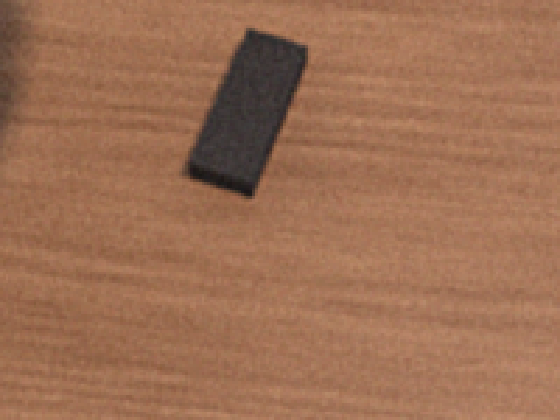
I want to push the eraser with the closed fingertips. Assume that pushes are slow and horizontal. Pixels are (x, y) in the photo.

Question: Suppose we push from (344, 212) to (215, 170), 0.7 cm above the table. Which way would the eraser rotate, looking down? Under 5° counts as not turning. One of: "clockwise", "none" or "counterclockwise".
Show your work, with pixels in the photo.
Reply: In the photo, it goes mostly left.
The center of mass is at (250, 111).
The push's line passes below the center of mass.
Pushing left, below the center of mass, turns it clockwise.
Answer: clockwise
